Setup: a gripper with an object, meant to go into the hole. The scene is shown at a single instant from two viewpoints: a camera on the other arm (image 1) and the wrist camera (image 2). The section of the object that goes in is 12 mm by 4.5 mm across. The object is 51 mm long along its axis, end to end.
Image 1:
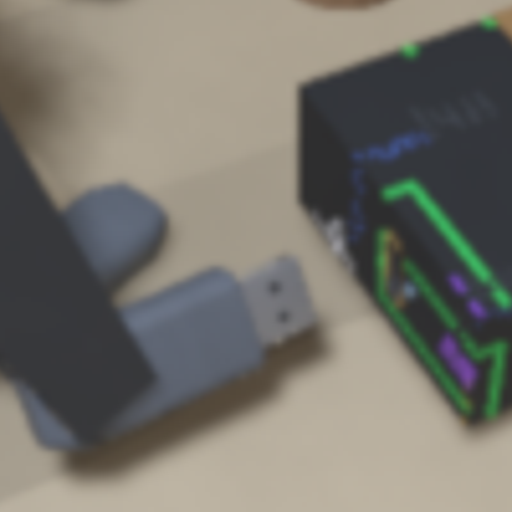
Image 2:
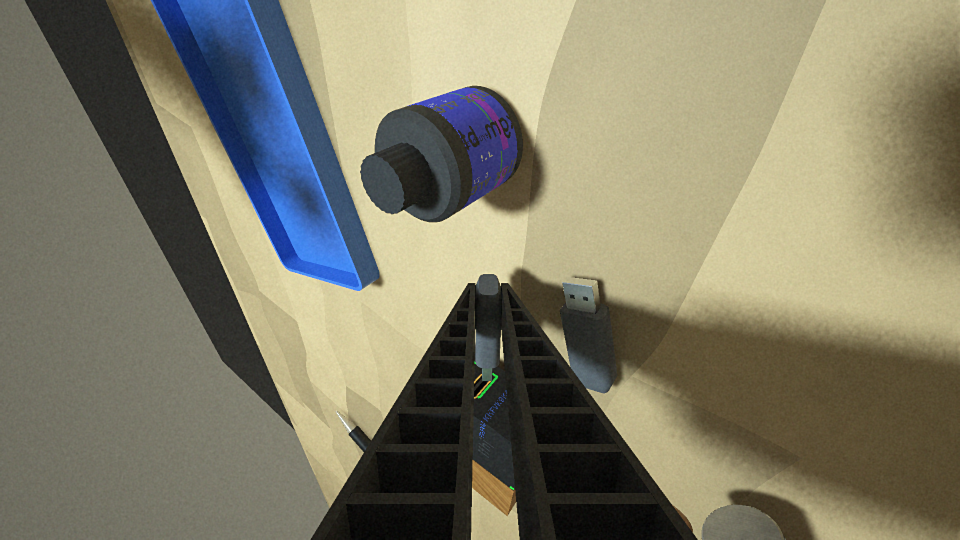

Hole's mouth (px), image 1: [394, 269]
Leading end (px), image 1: [302, 286]
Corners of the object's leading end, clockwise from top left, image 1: [285, 251], [297, 255], [319, 321], [307, 317]
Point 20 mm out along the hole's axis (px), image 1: [288, 312]
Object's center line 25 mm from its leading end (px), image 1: [171, 347]
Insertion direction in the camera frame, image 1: [0.87, -0.35, 0.35]
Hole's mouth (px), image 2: [478, 385]
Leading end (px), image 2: [487, 370]
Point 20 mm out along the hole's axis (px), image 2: [480, 359]
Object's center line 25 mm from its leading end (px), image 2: [487, 331]
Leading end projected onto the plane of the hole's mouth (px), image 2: [484, 390]
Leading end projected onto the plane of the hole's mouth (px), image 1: [382, 254]
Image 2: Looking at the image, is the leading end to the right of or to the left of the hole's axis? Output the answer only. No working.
Right
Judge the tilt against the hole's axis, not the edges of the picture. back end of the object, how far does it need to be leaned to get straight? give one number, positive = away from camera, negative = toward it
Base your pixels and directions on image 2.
-2°
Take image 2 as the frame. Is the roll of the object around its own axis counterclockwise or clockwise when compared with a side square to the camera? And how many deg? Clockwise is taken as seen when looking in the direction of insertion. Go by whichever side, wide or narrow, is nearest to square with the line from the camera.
Counterclockwise, 2 degrees
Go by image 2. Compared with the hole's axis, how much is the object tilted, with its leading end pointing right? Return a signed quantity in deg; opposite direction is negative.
+3
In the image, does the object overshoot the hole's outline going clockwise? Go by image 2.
No.
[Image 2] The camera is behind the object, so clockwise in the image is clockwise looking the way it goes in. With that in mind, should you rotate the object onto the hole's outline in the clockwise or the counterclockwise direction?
Rotate it in the clockwise direction.
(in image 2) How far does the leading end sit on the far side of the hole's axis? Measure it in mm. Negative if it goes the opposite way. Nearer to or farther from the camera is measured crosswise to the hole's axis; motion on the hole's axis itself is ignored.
-2
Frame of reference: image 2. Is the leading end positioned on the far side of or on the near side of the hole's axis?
Near side
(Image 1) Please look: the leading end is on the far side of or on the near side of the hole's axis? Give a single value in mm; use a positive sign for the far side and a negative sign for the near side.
+2
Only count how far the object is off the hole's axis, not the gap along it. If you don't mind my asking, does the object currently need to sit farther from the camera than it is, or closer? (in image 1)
closer
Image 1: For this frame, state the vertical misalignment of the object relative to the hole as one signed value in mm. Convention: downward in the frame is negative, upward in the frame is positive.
+3 mm
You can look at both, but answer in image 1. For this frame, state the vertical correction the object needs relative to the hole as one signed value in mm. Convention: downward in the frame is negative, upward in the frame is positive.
-3 mm
